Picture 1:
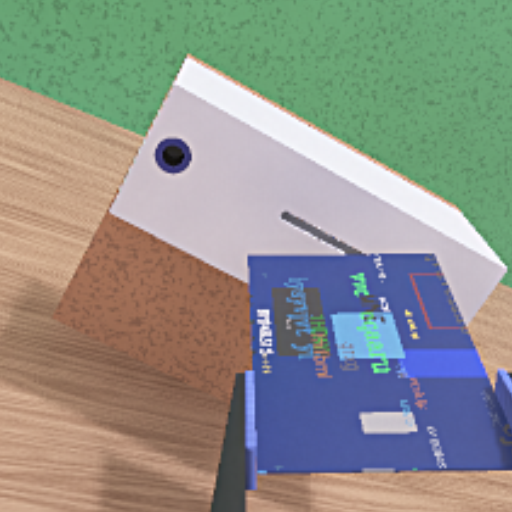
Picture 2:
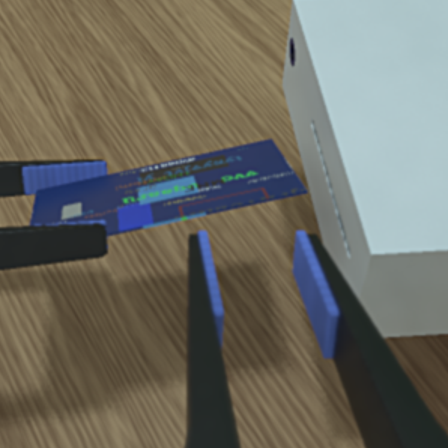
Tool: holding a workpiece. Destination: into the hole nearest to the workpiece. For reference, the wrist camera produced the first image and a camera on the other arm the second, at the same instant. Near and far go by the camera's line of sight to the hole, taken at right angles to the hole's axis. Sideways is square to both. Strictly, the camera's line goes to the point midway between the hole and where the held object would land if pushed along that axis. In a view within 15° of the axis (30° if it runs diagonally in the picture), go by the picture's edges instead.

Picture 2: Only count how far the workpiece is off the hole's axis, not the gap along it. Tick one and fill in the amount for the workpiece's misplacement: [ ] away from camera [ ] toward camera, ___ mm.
Away from camera, 5.6 mm

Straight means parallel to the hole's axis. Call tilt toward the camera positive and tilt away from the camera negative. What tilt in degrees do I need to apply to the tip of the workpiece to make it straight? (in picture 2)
-3°

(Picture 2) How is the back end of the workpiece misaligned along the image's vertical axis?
Tilted down

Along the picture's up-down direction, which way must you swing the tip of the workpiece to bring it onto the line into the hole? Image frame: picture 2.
Downward

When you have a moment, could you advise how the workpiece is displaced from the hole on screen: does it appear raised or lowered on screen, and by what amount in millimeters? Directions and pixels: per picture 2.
Raised, 7.2 mm

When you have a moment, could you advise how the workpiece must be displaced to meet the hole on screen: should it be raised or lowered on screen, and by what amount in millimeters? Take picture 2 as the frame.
Lowered, 7.2 mm

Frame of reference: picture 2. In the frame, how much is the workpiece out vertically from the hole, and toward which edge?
7.2 mm, toward the top edge
